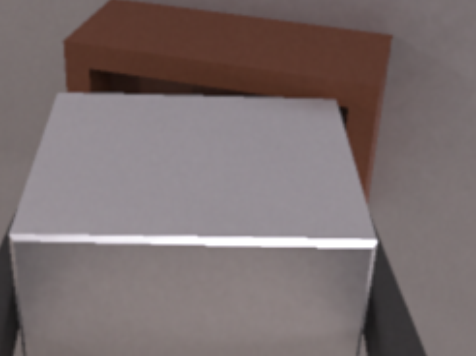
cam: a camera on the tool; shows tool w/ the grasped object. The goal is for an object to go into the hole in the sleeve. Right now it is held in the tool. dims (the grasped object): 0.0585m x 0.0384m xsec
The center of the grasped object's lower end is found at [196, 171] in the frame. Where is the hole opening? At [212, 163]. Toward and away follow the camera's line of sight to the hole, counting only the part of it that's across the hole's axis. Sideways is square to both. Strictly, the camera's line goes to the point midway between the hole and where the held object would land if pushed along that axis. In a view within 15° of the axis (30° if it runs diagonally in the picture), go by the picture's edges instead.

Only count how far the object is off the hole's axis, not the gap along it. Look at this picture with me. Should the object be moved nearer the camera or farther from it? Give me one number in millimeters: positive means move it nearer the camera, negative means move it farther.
-2.6 mm
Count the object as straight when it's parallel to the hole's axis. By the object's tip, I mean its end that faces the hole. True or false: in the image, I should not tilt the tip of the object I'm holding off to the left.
True
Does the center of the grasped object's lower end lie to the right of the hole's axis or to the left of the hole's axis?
left
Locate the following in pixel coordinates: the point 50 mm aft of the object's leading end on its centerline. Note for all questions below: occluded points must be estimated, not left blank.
[192, 325]
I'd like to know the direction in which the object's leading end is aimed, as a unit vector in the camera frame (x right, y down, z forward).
[-0.02, -0.51, 0.86]
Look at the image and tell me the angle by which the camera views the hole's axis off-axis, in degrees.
34°
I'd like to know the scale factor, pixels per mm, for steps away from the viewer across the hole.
3.5
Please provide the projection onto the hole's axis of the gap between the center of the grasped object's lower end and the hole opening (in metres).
0.0098 m
